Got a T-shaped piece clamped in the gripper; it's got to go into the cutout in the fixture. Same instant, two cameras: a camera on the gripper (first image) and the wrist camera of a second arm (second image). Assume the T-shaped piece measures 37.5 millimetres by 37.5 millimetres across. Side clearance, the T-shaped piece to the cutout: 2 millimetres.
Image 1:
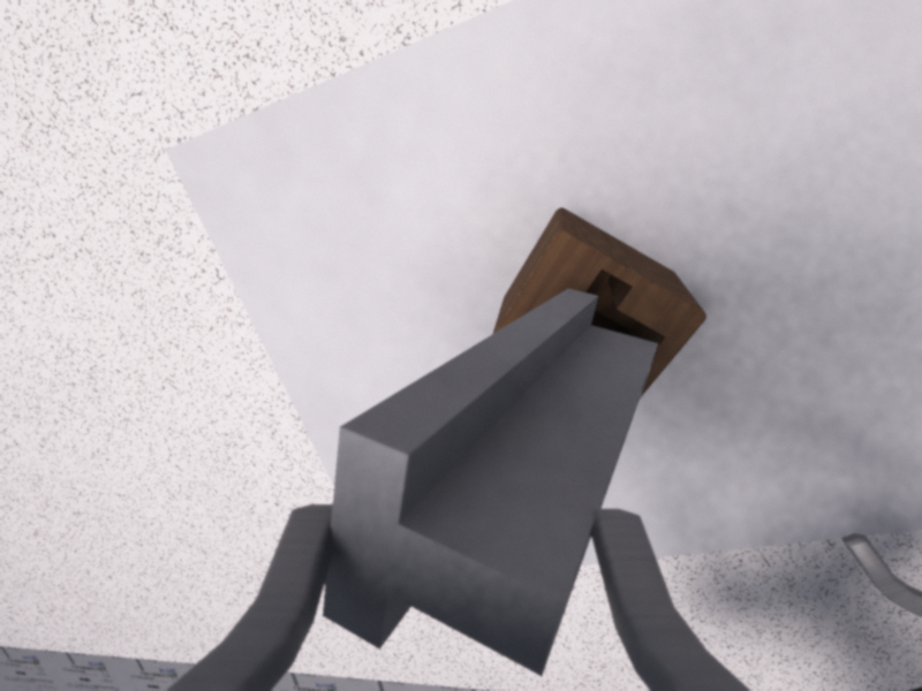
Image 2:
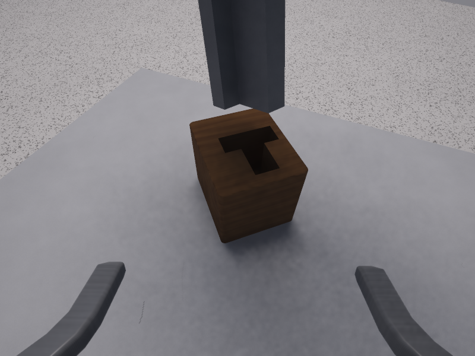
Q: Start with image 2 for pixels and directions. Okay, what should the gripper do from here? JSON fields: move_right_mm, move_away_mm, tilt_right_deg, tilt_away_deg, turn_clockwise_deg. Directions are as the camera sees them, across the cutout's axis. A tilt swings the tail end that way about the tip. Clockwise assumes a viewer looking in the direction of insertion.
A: {"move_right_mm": 3.0, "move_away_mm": -9.2, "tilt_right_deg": 8, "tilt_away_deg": -15, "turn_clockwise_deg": 20}

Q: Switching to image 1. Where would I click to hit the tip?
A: [603, 346]

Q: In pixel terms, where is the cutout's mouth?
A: [614, 330]

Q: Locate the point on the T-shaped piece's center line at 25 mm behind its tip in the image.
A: [590, 363]

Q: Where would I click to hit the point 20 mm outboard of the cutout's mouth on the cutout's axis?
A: [619, 348]

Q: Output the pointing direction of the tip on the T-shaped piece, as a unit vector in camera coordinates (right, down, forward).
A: [0.42, -0.24, 0.87]

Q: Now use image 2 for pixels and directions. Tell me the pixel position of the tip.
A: [254, 103]

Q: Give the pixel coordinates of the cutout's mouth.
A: [255, 150]

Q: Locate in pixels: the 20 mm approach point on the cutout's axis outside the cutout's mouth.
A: [257, 128]

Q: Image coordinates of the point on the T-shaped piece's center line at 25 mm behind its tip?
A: [252, 61]

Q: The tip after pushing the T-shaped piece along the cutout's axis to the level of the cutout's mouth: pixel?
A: [251, 141]

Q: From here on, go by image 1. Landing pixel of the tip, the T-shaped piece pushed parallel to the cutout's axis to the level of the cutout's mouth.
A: [597, 317]

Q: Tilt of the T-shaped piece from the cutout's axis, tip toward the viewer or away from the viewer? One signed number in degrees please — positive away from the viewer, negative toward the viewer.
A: 12.4

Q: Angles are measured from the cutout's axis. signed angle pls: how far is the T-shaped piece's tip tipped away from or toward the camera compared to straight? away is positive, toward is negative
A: +12.4°
